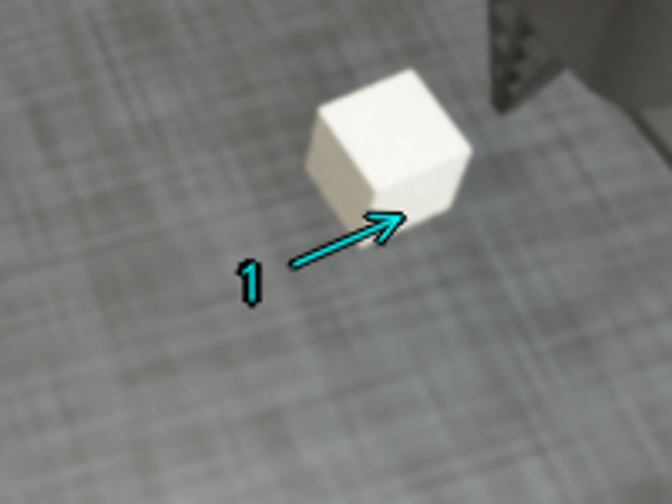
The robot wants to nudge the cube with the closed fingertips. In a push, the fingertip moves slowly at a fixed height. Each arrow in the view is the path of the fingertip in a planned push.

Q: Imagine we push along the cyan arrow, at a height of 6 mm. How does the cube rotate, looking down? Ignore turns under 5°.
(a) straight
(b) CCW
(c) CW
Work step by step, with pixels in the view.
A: The push goes from [293, 264] to [399, 217].
In the view, it goes mostly right.
The center of mass is at [385, 159]. Projected to the push's height, it's at [379, 176].
The push's line passes below the center of mass.
Pushing right, below the center of mass, turns it counterclockwise.
Answer: b
